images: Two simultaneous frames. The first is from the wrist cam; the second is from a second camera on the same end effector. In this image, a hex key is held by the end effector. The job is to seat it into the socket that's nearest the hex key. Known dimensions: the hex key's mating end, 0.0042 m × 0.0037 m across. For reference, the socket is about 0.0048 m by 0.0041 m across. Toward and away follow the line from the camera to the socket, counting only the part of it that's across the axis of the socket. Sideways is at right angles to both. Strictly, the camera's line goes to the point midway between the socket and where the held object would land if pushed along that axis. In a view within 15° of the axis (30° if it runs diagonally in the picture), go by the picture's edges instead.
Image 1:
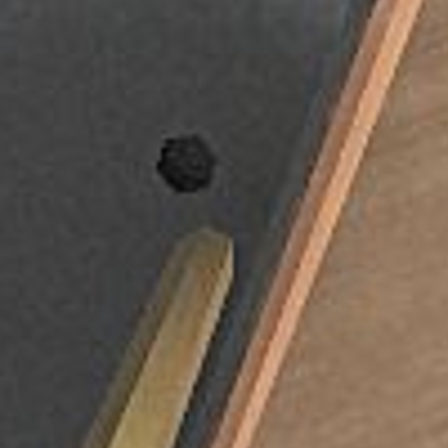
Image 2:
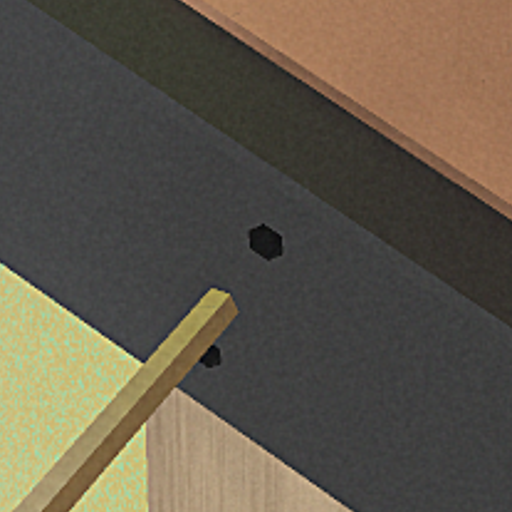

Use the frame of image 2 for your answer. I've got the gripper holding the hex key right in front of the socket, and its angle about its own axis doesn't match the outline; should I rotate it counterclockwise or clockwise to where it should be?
Rotate it 20.5° clockwise.
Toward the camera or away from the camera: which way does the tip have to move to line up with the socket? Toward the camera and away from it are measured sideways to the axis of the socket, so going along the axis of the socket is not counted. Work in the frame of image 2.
Away
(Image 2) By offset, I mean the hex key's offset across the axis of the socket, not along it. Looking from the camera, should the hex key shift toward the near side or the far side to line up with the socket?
Far side
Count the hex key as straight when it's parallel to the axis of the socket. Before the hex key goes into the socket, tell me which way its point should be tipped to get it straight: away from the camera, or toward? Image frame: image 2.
Toward
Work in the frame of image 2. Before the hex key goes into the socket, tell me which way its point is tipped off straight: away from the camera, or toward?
Away
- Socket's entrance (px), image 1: x=186, y=164
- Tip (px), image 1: x=206, y=254
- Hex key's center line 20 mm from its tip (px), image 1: x=171, y=340
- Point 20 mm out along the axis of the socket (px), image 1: x=135, y=223
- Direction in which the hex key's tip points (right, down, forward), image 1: [0.00, -0.26, 0.97]
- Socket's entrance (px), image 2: x=265, y=242
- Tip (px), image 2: x=221, y=304
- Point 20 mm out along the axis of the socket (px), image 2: x=174, y=349
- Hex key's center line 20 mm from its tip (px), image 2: x=120, y=420
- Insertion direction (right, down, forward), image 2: [0.55, -0.66, 0.50]
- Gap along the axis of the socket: 16 mm
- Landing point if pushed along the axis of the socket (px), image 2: x=292, y=220
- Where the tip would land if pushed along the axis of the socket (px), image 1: x=240, y=205
